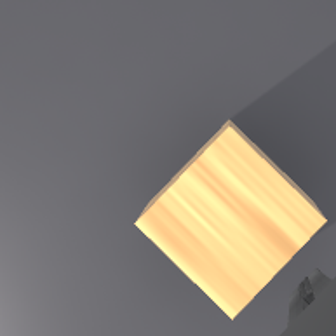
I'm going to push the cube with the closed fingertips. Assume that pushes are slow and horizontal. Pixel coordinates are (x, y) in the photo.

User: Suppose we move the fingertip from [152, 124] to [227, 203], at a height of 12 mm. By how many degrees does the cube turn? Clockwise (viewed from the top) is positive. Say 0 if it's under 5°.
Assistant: 0
